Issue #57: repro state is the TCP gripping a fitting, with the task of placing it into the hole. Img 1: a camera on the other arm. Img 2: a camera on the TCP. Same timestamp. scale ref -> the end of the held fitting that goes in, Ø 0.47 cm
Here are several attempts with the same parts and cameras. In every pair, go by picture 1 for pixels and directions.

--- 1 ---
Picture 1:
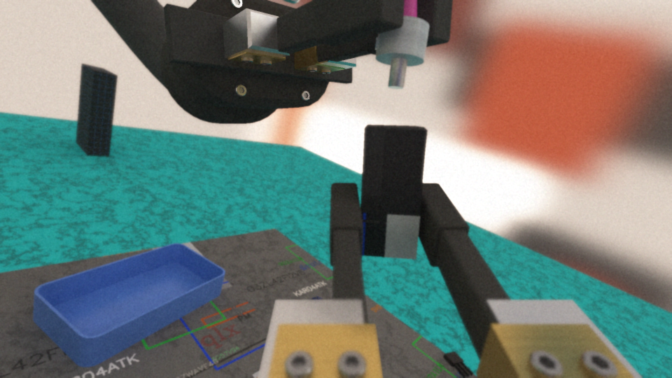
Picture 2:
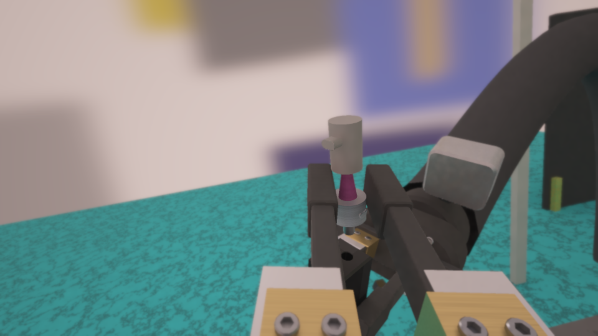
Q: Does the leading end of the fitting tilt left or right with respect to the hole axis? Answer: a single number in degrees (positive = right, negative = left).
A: -4

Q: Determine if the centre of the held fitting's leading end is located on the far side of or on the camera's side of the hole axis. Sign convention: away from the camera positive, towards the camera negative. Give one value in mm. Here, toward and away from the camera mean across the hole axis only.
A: -1.4

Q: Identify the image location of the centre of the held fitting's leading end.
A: [395, 87]

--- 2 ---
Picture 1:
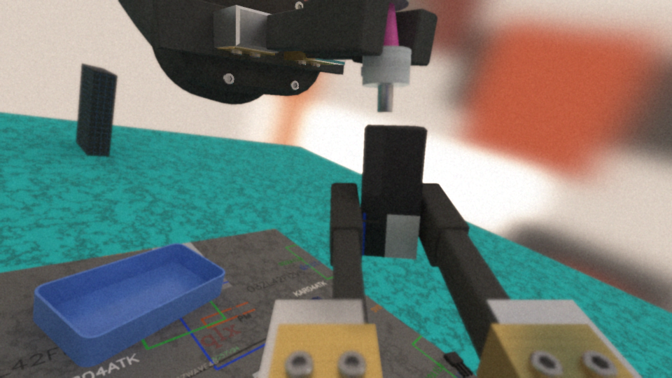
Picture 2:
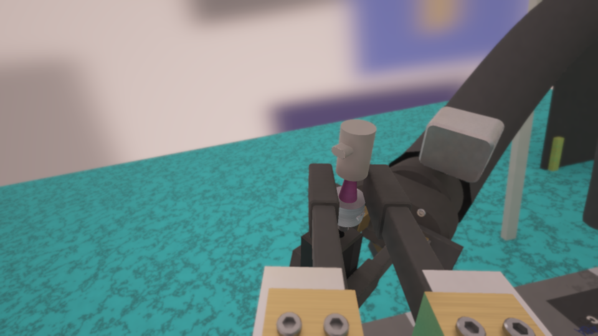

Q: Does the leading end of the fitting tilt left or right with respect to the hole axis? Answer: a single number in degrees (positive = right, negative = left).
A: 2

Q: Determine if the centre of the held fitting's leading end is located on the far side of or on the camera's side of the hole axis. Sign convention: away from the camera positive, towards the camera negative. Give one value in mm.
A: -0.9

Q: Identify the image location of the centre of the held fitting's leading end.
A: [384, 112]

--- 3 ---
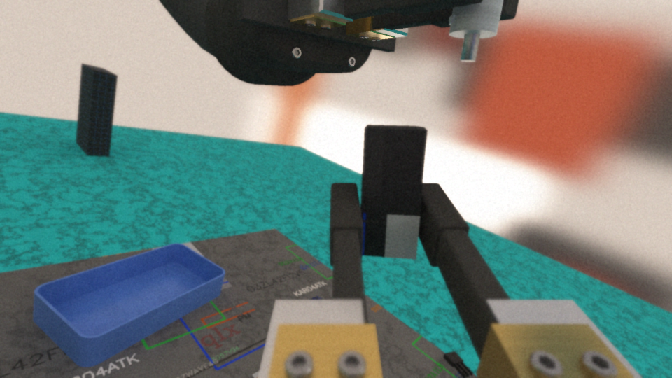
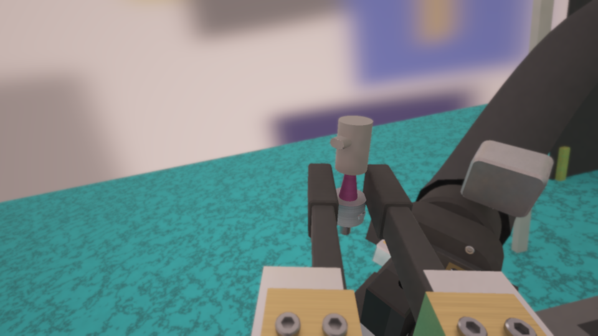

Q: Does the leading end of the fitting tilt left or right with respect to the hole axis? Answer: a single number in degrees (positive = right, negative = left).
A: -4

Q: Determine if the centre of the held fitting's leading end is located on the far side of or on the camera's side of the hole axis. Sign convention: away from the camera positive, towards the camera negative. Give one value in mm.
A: 16.0

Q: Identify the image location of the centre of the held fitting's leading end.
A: [467, 61]
